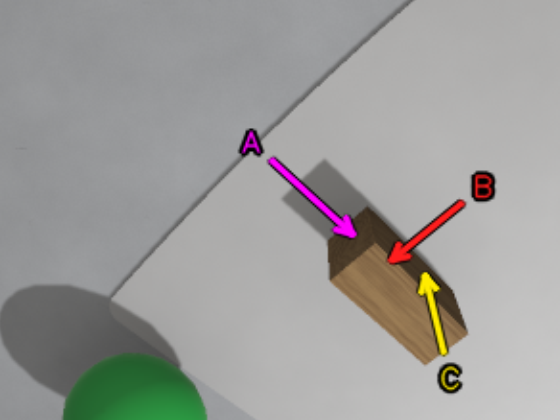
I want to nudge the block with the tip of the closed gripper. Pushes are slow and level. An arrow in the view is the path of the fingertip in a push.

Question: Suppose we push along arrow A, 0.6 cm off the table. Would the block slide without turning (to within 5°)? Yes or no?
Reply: Yes
